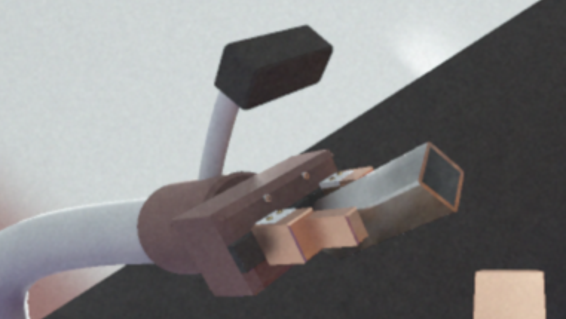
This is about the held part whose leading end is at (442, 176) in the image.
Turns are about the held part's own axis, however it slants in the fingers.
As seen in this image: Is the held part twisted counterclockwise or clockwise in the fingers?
counterclockwise
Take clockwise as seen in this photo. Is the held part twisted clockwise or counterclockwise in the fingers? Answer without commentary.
counterclockwise
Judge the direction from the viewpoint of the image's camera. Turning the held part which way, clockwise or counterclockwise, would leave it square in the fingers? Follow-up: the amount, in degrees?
28.2° clockwise
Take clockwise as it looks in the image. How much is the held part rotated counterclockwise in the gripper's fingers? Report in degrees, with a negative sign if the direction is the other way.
28.2
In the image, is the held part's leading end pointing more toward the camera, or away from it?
toward
